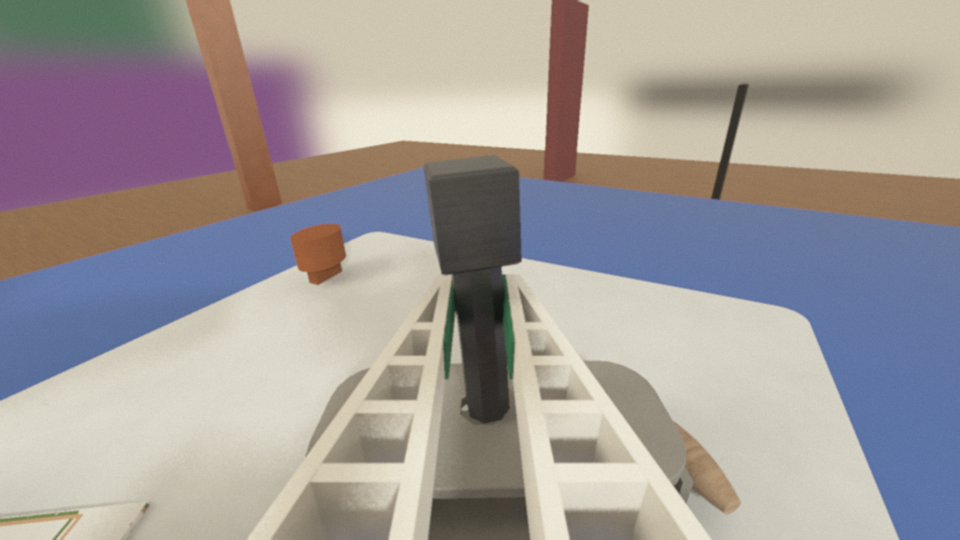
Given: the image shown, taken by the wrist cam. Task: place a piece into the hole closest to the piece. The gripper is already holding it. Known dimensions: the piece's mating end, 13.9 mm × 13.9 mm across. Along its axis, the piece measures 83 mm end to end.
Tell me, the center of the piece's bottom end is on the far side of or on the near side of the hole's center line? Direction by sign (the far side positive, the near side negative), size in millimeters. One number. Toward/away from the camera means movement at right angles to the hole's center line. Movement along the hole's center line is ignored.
-1.0
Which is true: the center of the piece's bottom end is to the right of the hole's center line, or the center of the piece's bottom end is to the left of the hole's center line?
Right
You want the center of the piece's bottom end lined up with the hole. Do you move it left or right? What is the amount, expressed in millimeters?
1.6 mm left
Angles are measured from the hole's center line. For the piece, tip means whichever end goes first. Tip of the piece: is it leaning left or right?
Right.
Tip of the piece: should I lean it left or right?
Left.
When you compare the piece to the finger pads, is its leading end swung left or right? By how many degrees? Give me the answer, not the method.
4.3° right
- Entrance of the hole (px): (483, 406)
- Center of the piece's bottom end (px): (488, 407)
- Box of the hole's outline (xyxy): [460, 389, 507, 425]
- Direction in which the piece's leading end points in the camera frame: [0.08, 0.90, 0.42]
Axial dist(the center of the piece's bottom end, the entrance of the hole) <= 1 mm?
Yes
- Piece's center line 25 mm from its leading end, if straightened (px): (486, 348)
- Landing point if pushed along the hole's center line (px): (488, 408)
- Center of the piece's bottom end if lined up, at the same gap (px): (483, 405)
